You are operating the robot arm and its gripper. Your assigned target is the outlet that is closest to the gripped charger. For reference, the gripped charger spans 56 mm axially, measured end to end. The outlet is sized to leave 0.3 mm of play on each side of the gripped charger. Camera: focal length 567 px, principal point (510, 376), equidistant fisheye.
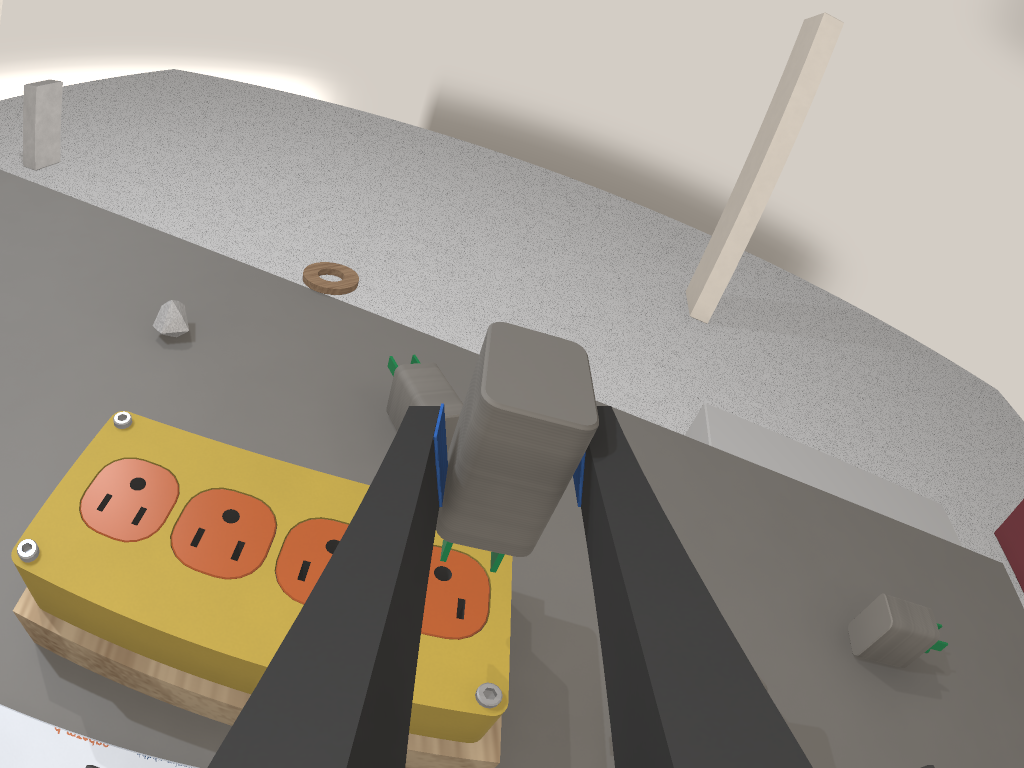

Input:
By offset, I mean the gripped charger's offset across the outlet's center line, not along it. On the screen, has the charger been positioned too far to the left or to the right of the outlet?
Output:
It has been positioned too far to the right.

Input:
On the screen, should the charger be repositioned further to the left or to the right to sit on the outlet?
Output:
It should be repositioned further to the left.

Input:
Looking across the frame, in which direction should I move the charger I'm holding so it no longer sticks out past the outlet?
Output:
To the left.
